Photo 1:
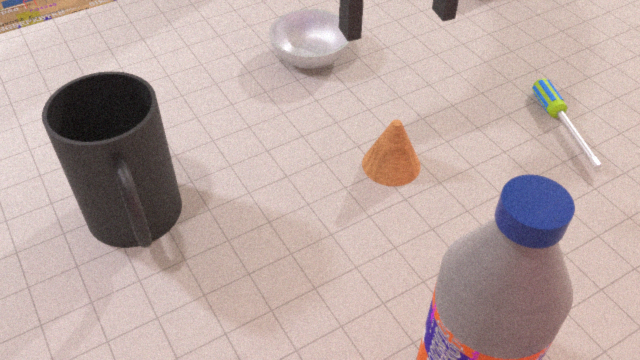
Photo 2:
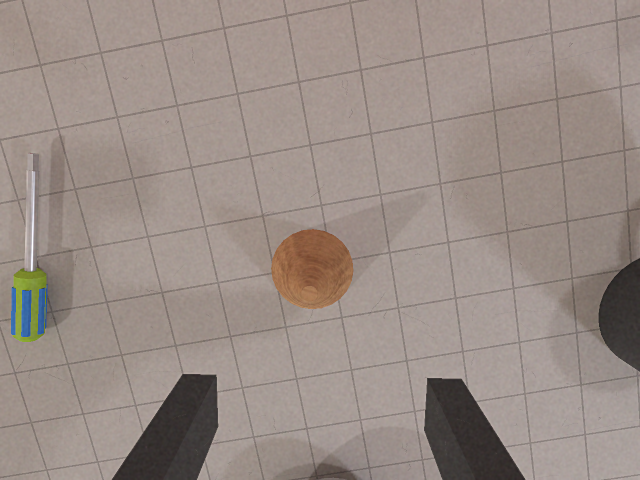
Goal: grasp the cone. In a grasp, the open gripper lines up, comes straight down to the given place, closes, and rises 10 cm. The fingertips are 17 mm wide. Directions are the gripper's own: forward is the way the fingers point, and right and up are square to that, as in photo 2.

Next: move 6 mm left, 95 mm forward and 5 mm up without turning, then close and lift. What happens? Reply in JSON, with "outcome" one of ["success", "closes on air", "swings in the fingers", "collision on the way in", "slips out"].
{"outcome": "success"}

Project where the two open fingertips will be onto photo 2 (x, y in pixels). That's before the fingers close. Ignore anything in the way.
(250, 289) and (370, 291)

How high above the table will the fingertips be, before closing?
44 mm
